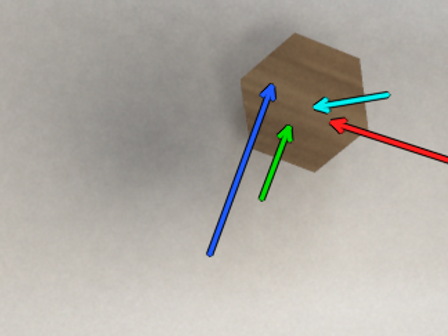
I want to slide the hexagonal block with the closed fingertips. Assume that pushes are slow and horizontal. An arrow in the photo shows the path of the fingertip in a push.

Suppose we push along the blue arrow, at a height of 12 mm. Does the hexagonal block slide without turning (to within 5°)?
No
